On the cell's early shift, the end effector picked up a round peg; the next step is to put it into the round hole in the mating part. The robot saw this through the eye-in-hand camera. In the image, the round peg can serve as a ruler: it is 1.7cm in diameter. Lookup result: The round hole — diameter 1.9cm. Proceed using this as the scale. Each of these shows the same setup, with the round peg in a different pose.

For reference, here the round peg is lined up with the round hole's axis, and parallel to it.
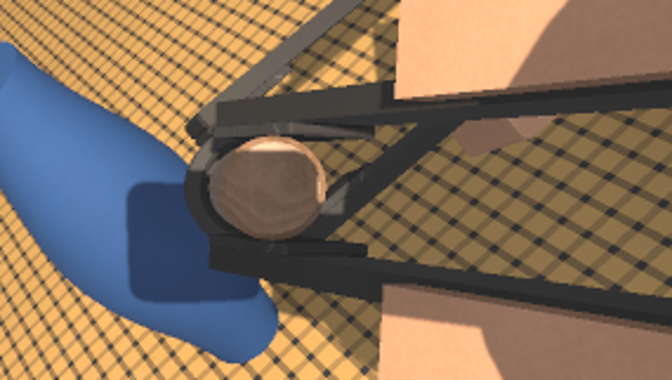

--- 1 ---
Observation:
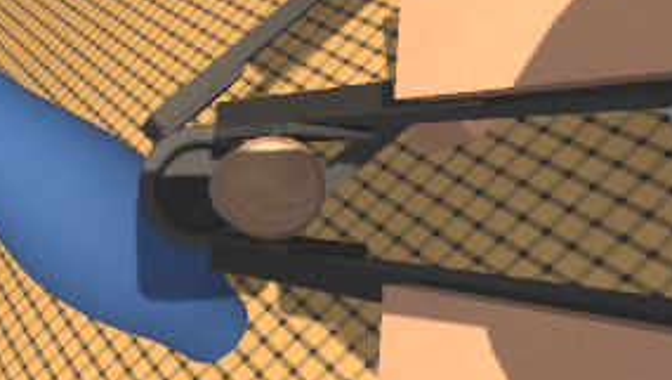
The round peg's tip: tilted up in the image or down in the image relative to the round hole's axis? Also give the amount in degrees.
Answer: 0.0°
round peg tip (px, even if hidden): (250, 187)
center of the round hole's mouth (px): (201, 187)
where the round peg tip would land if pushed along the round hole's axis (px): (249, 187)
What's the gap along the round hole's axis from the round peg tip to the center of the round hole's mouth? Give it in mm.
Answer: Hard to tell when looking along the axis: about 0 to 6 mm. A side view would help.

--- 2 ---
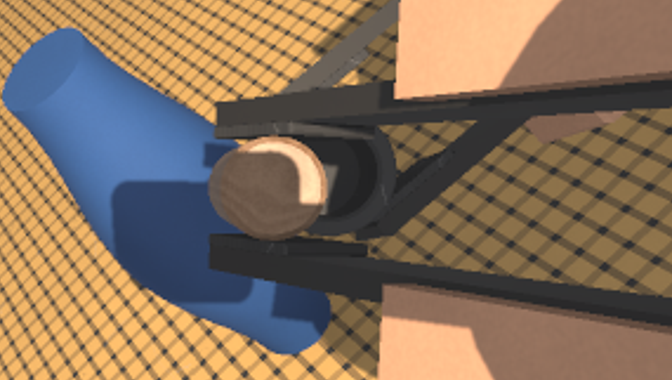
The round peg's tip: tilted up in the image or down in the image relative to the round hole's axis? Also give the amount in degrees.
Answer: 0.1° up
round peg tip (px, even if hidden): (249, 187)
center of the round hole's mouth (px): (330, 172)
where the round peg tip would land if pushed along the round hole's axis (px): (248, 186)
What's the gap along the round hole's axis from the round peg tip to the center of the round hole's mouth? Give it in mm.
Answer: Hard to tell when looking along the axis: about 0 to 6 mm. A side view would help.

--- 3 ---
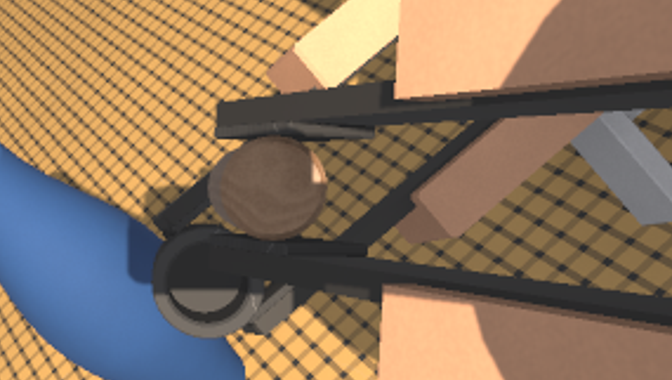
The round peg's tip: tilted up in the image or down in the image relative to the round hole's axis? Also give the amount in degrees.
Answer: 0.0°
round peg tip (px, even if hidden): (249, 187)
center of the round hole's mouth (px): (207, 283)
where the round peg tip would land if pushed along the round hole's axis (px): (239, 187)
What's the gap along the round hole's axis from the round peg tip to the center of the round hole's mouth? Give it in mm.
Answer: Hard to tell when looking along the axis: about 5 to 28 mm. A side view would help.

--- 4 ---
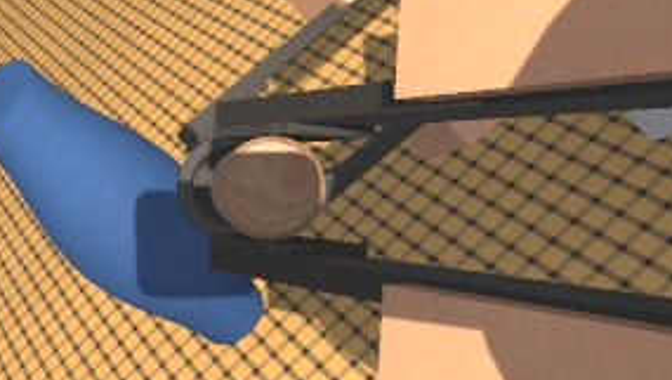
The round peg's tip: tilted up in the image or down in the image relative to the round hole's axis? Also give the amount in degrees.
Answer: 0.2° up
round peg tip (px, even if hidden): (251, 186)
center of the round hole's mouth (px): (231, 186)
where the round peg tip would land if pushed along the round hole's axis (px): (239, 186)
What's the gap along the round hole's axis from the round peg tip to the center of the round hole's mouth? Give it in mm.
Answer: Hard to tell when looking along the axis: about 16 to 40 mm. A side view would help.

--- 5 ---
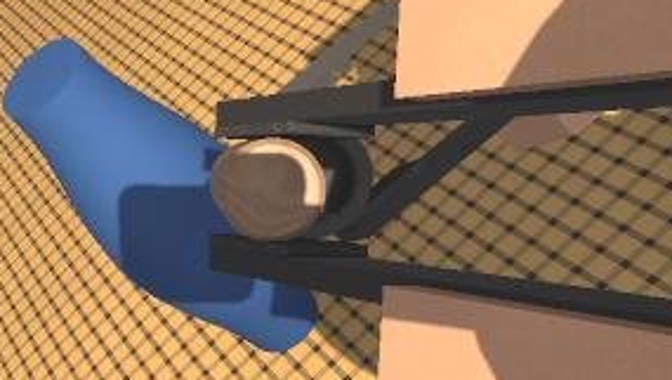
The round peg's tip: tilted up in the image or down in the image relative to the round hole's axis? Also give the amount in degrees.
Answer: 2.1° up
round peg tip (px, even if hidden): (250, 181)
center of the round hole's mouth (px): (311, 178)
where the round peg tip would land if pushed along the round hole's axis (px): (245, 181)
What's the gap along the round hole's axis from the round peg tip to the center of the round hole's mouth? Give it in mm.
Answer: Hard to tell when looking along the axis: about 0 to 17 mm. A side view would help.

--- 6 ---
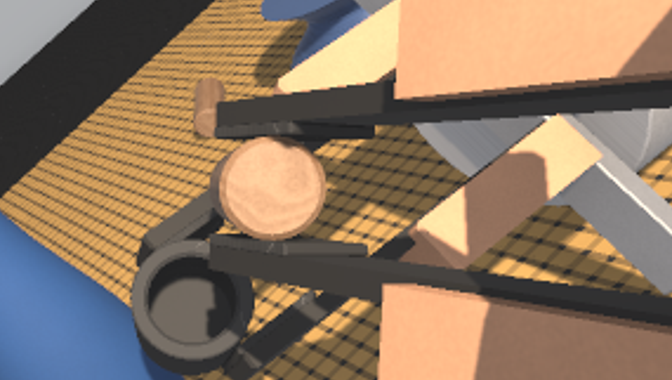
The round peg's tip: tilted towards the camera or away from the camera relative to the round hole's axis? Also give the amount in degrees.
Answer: 18.6° away
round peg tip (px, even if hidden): (250, 187)
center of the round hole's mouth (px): (191, 298)
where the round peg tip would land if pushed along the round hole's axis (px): (246, 203)
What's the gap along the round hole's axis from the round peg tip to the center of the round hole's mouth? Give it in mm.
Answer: Hard to tell when looking along the axis: about 0 to 15 mm. A side view would help.
